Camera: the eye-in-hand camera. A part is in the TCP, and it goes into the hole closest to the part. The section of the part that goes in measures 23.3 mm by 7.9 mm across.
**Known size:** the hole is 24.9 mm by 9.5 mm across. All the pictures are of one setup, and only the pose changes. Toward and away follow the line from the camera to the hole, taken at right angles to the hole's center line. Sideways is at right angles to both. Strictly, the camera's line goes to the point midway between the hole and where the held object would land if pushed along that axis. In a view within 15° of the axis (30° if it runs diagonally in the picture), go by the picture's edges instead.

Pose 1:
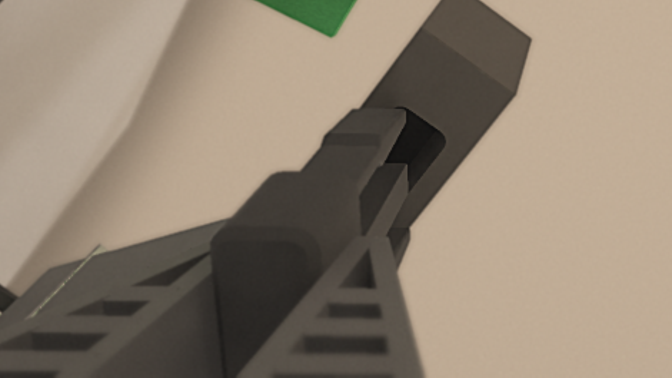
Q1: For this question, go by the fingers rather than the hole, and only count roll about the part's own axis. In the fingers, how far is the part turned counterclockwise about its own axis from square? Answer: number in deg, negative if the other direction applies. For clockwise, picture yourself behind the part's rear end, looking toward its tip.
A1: 0
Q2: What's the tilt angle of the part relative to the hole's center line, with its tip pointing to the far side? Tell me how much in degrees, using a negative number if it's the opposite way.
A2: 0
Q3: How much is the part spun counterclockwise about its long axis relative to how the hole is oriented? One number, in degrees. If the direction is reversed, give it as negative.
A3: 37
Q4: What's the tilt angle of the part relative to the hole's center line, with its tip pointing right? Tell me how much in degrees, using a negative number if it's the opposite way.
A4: 1

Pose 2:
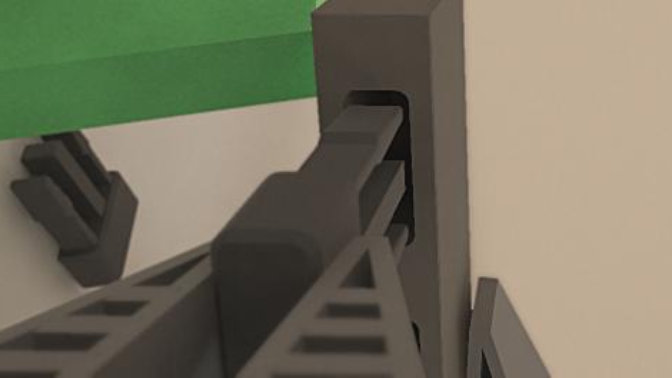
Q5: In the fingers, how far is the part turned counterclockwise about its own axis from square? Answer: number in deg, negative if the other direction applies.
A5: 0
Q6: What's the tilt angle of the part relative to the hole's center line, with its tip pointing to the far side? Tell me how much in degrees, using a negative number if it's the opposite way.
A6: 0
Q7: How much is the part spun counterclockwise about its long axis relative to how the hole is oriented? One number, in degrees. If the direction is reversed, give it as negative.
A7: 0
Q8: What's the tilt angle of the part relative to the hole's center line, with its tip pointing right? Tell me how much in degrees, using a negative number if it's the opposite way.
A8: 0

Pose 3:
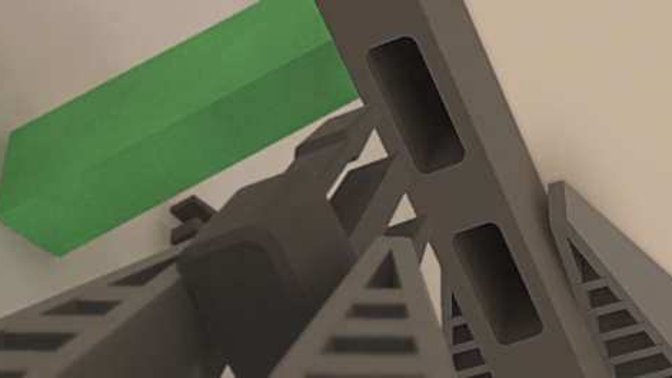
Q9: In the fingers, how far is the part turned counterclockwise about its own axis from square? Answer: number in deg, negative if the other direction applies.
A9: 21
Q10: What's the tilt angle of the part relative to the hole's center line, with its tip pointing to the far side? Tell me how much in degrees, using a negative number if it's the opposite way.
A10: 0
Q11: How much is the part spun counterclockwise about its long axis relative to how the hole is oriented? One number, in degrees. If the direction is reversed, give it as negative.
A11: 0
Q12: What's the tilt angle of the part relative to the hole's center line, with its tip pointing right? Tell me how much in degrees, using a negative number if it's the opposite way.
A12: 0

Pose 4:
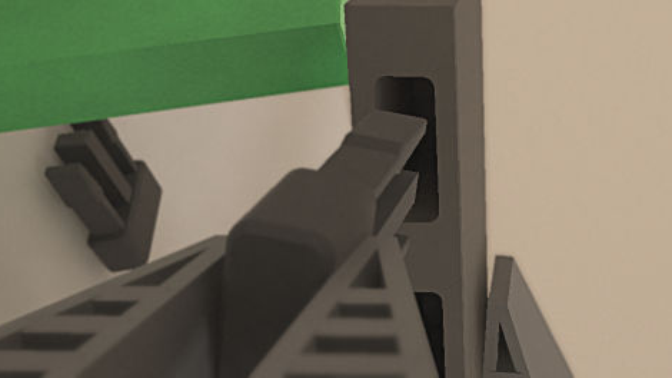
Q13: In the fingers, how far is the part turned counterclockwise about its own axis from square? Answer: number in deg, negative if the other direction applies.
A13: -10
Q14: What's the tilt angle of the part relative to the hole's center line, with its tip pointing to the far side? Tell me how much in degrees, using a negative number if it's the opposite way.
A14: 0
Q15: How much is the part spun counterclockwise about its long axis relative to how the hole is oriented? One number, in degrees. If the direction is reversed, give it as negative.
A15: -10
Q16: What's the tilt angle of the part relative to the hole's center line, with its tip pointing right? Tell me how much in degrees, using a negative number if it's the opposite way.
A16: 4

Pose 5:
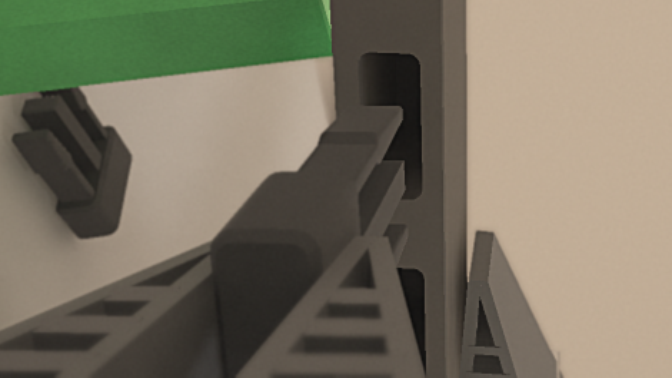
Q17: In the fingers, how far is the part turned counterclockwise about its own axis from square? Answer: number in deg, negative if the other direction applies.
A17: 0
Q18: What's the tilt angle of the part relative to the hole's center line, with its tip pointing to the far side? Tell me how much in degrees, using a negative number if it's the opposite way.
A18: 1
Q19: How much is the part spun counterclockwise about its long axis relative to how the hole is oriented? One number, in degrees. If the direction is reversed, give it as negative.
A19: 2
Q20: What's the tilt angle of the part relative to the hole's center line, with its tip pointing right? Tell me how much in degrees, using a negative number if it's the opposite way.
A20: 2
